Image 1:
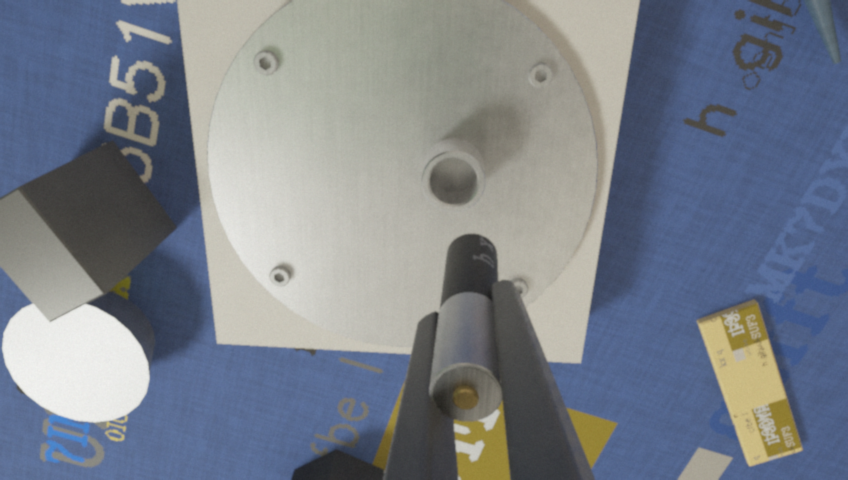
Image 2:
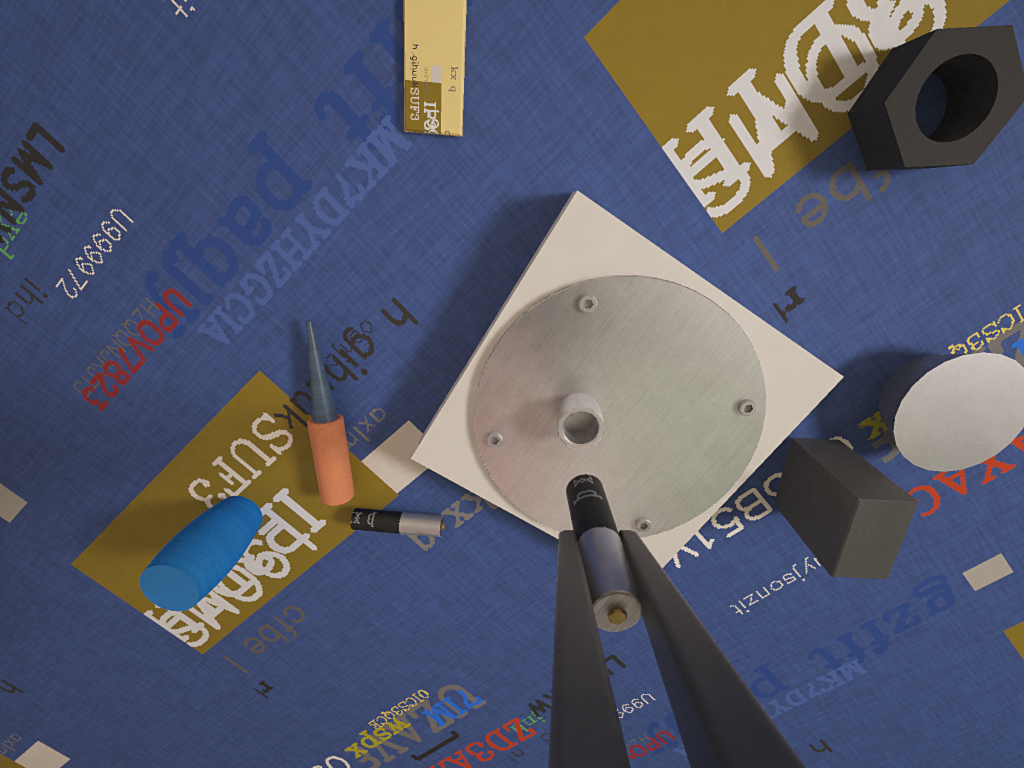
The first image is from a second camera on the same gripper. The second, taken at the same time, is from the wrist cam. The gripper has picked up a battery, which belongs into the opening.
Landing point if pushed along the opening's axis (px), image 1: (468, 186)
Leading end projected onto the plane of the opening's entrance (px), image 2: (573, 421)
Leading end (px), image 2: (584, 489)
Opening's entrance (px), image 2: (581, 429)
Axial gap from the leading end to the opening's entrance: 45 mm
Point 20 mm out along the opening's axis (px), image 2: (586, 455)
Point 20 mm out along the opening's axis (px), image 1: (453, 208)
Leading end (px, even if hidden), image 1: (471, 255)

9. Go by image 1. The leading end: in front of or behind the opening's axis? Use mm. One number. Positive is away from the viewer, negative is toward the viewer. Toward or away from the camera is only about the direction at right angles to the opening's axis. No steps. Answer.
1

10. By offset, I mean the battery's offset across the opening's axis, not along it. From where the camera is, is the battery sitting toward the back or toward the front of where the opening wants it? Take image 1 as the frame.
back

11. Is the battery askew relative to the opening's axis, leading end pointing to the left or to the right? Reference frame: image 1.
Right

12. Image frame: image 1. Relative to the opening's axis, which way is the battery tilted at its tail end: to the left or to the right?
Left
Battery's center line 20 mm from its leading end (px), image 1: (469, 306)
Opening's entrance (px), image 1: (453, 182)

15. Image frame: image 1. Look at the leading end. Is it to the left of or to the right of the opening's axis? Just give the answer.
Right

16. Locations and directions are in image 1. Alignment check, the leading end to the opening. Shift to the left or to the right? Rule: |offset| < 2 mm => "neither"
Left

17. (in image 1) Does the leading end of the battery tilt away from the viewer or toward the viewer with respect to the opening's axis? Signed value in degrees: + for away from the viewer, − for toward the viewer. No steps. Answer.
-1.8
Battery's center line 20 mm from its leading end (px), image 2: (596, 534)

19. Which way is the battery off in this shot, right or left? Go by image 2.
It's off to the left.

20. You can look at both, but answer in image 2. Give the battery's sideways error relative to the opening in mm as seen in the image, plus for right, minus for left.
-2 mm
